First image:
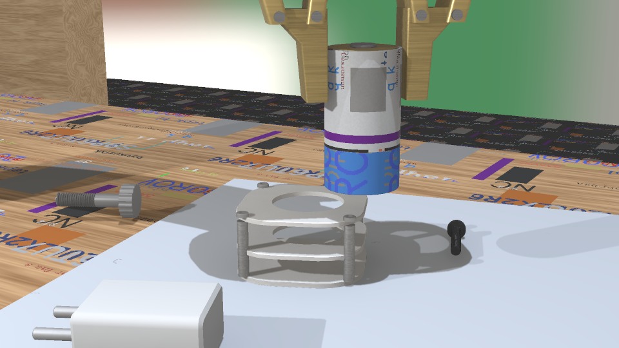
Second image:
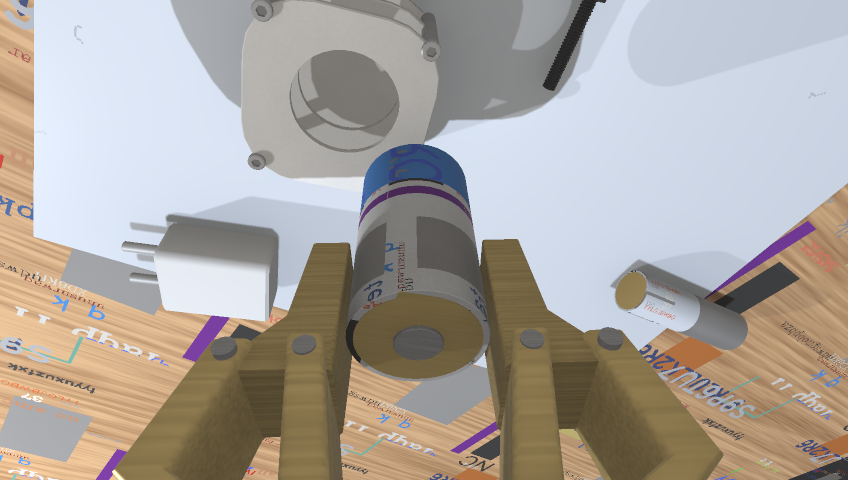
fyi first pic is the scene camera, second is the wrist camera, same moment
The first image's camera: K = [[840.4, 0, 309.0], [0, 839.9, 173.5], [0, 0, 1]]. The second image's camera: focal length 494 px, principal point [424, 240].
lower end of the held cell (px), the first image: [361, 185]
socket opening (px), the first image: [308, 201]
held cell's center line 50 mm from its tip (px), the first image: [362, 72]
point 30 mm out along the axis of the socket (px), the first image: [307, 138]
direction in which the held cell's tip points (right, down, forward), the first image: [0.00, 0.97, 0.25]
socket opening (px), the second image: [345, 104]
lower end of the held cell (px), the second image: [415, 188]
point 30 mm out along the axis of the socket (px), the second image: [334, 154]
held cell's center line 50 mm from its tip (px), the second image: [417, 304]
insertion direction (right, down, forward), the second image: [-0.03, -0.65, 0.76]
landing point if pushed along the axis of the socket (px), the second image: [414, 166]
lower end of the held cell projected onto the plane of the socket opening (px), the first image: [361, 214]

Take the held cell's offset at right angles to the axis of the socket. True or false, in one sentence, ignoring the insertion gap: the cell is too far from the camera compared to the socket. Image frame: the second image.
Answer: True, it is too far from the camera.

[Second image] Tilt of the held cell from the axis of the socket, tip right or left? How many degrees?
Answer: 0°

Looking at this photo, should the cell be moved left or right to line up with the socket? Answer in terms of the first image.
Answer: It should be moved left.

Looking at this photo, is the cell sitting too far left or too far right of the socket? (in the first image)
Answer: It's sitting too far right.
